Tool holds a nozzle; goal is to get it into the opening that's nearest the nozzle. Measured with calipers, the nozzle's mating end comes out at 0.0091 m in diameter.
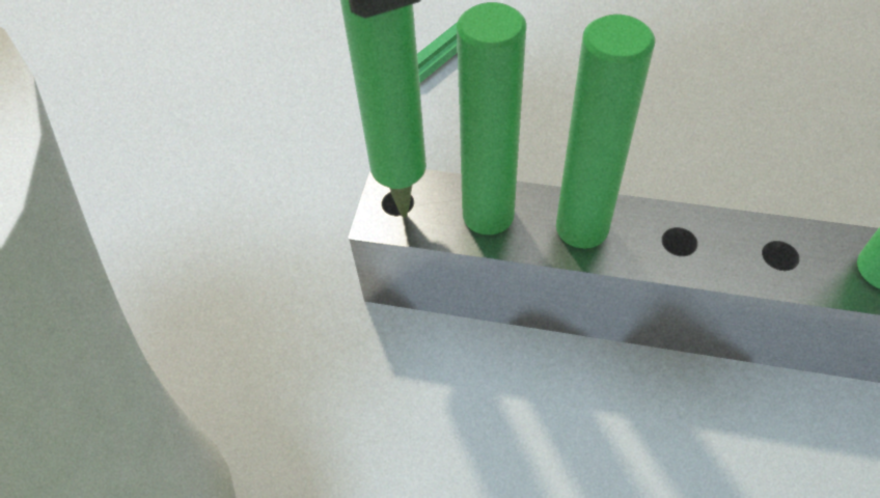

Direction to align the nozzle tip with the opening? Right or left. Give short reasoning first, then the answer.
Leading end at [404, 215], opening at [397, 203]
Gap along the axis ≈ 0.2 mm
Pushed straight in, it lands at [404, 215]
Its miss has a component of 5.1 px right
Scale that way ≈ 3.42 px/mm
Offset = 5.1 / 3.42 = 1.5 mm
Answer: left
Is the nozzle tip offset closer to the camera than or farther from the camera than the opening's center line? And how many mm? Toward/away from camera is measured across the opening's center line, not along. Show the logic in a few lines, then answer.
Leading end at [404, 215], opening at [397, 203]
Gap along the axis ≈ 0.2 mm
Pushed straight in, it lands at [404, 215]
Its miss has a component of 13.7 px closer to the camera
Scale that way ≈ 2.72 px/mm
Offset = 13.7 / 2.72 = 5.0 mm
Answer: closer, 5.0 mm
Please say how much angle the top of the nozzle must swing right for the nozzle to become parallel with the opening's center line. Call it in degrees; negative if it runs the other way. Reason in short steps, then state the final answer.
Leading end at [404, 215]
50 mm back along its center line: [388, 90]
If it were straight, that would be at [387, 90]
The difference has a component of 0.6 px right
At about 4.22 px/mm, that's 0.6 / 4.22 = 0.1 mm
Its top leans asin(0.1 / 50) = 0° that way
Answer: 0
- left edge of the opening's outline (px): [380, 205]
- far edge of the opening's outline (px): [395, 189]
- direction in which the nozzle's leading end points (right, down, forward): [0.04, 0.56, 0.83]
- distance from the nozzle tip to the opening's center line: 5.3 mm
